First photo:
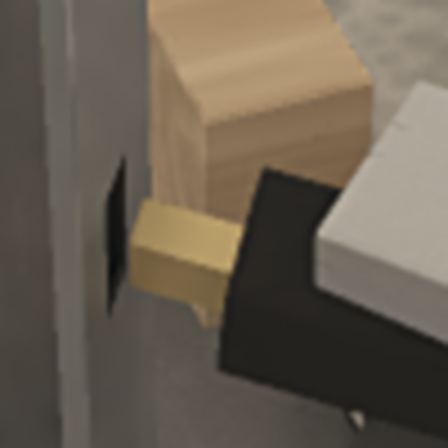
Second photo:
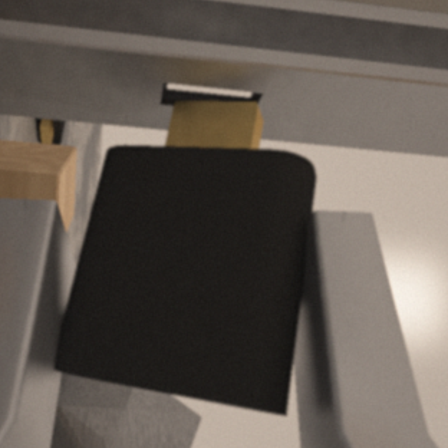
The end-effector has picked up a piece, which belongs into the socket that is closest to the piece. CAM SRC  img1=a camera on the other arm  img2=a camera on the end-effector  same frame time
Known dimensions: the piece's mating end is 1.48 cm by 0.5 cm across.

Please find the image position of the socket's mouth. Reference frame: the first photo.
(116, 236)

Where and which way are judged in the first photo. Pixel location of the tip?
(136, 242)

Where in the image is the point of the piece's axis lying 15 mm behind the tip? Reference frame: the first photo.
(275, 283)

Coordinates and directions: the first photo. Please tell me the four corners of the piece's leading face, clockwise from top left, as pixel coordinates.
(143, 199), (143, 242), (129, 283), (129, 242)

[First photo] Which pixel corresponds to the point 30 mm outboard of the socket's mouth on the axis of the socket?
(399, 291)

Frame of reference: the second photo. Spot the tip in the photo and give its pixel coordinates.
(219, 109)

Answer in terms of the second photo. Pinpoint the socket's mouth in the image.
(210, 99)

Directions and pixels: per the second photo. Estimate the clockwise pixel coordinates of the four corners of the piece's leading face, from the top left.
(176, 101), (256, 101), (262, 116), (185, 116)

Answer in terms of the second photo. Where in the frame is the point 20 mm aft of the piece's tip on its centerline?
(198, 217)

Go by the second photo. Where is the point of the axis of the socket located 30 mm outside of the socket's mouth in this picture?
(204, 266)

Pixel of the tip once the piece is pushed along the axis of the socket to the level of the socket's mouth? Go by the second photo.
(219, 95)

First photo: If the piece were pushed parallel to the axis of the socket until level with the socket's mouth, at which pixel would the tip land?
(112, 237)

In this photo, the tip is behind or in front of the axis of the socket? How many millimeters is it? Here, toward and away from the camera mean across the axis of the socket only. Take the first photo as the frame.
2.1 mm in front

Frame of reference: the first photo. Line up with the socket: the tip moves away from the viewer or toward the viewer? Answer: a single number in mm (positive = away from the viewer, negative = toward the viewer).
2.1

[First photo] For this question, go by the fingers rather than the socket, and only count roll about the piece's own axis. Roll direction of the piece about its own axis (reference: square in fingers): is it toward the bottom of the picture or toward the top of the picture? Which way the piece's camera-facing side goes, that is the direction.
down

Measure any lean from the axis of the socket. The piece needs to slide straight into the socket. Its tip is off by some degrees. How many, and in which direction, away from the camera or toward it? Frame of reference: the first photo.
6 degrees, toward the camera.

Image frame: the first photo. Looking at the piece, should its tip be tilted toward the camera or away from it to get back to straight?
away

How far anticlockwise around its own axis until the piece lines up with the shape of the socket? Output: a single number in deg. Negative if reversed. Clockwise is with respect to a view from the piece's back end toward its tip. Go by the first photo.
-25

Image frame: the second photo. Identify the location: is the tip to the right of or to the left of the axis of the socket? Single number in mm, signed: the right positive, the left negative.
1.6
